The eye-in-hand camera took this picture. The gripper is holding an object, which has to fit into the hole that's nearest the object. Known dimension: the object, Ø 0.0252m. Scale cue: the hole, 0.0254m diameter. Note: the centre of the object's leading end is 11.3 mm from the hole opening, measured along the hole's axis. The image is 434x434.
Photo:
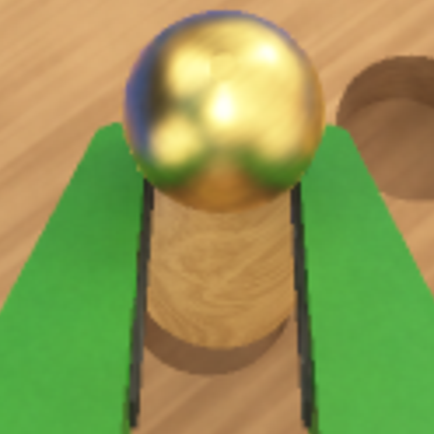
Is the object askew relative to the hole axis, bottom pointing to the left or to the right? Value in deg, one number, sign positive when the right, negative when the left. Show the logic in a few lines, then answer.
Bottom at [220, 261]
50 mm back along its center line: [223, 126]
If it were straight, that would be at [220, 126]
The difference has a component of 2.4 px to the right
At about 8.8 px/mm, that's 2.4 / 8.8 = 0.3 mm
Its back end leans asin(0.3 / 50) = 0° that way
Answer: 0
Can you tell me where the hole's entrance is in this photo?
[208, 290]
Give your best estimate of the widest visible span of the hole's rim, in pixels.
168
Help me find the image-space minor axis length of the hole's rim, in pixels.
164
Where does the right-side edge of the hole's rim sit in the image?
[292, 289]
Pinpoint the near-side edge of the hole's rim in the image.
[209, 375]
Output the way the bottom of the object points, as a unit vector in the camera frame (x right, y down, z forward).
[-0.02, 0.49, 0.87]
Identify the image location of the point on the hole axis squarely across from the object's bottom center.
[208, 267]
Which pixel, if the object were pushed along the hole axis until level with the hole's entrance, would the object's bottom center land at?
[220, 284]
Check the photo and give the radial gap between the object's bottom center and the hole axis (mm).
1.9
